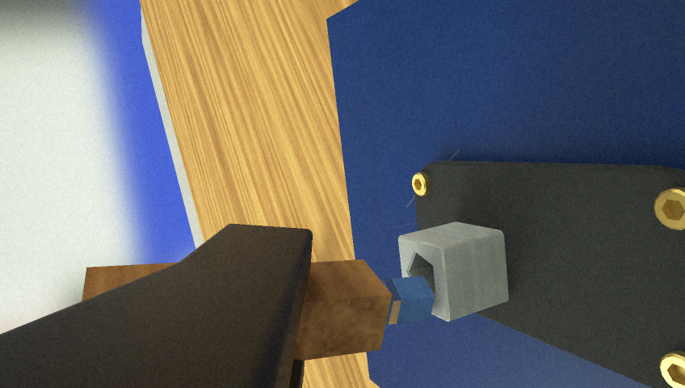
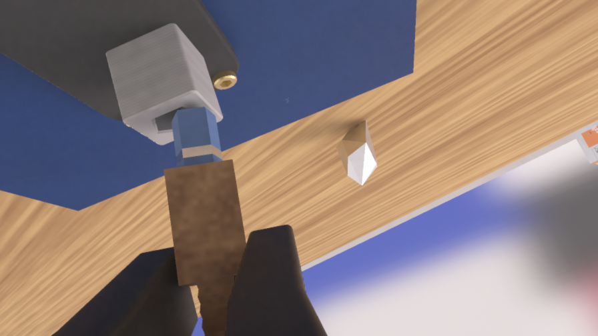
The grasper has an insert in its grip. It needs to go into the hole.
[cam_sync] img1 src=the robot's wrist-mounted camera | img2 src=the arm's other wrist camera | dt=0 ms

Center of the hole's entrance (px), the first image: (421, 276)
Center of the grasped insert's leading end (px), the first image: (423, 297)
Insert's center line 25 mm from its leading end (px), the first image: (310, 308)
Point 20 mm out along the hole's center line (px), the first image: (336, 301)
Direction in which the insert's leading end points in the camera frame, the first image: [0.92, 0.00, 0.39]
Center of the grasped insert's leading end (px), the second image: (192, 114)
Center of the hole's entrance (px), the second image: (176, 121)
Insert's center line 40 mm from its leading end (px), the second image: (222, 320)
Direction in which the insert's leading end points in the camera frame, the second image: [-0.19, -0.96, 0.23]
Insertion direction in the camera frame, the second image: [-0.33, -0.89, 0.30]
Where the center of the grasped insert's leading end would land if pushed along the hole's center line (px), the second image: (191, 110)
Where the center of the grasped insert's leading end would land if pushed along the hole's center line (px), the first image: (427, 296)
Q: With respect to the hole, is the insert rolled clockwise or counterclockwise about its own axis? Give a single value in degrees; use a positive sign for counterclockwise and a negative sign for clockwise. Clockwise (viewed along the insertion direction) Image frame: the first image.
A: -18
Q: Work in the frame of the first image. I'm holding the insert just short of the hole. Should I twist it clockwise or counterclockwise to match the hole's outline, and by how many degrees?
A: Counterclockwise, 18 degrees.
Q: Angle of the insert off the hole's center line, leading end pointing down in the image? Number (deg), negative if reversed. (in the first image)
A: 10
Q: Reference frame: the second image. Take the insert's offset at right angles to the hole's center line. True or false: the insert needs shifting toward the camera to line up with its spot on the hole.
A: False
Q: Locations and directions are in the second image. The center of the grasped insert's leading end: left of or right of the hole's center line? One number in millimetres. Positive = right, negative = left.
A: 3
